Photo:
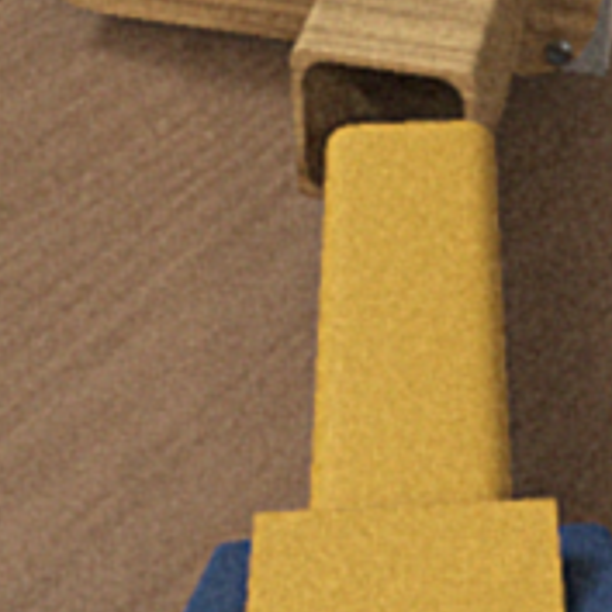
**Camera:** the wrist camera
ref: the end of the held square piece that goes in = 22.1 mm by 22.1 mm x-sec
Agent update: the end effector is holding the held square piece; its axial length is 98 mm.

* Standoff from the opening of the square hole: 6.3 mm
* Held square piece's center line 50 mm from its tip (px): (415, 467)

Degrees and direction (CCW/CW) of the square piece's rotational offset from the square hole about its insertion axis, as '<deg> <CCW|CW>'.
4.1 CCW

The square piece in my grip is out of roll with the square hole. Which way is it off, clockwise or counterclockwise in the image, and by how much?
Counterclockwise, by 4.1°.

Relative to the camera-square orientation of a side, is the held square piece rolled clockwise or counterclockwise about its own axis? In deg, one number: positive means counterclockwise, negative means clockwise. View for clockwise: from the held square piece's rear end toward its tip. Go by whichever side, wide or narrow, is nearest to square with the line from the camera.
3.9
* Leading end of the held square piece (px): (414, 189)
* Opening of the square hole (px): (383, 137)

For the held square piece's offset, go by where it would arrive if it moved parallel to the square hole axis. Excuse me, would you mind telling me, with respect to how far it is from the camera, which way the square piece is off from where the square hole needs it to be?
Too far from the camera

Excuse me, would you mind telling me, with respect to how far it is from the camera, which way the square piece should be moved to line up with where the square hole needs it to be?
Nearer the camera
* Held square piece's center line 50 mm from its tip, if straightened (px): (325, 449)
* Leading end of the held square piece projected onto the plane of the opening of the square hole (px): (424, 161)
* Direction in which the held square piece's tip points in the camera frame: [-0.06, -0.76, 0.65]

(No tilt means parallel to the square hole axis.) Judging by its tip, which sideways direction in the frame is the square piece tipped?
Left

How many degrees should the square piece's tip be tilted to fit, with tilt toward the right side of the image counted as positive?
12.2°
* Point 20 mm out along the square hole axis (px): (349, 228)
